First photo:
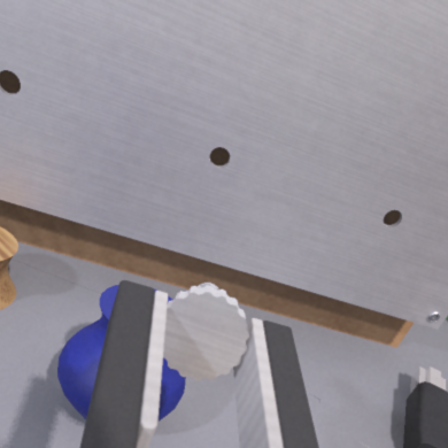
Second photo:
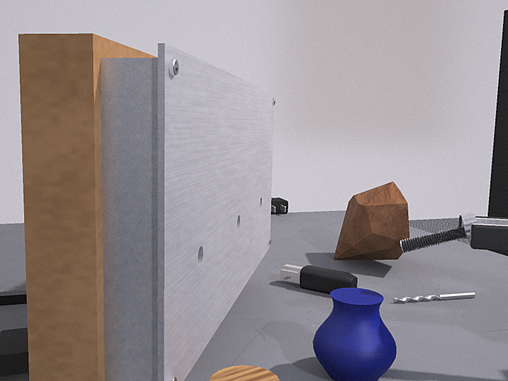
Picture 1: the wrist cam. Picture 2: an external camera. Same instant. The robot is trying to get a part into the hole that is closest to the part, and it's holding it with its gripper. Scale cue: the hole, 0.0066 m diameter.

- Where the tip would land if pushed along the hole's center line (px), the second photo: (236, 236)
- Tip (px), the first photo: (207, 296)
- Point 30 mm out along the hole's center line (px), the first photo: (223, 195)

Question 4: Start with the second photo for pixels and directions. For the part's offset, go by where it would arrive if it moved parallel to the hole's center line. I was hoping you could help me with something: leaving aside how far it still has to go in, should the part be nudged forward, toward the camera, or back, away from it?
back

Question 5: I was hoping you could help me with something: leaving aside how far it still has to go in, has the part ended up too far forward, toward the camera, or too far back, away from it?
forward
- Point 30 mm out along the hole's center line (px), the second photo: (303, 226)
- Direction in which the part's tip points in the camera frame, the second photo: [-0.90, 0.27, 0.34]

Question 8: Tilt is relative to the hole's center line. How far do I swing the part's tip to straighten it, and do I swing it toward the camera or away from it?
13°, toward the camera

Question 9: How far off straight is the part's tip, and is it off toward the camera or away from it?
13°, away from the camera

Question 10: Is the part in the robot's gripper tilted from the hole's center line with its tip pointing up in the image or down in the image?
Down
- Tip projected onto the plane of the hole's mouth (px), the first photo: (204, 172)
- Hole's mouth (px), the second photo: (238, 222)
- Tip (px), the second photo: (401, 246)
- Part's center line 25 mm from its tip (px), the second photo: (461, 232)
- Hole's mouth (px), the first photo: (219, 157)
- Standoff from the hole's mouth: 73.0 mm
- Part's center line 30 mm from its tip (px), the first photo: (203, 333)
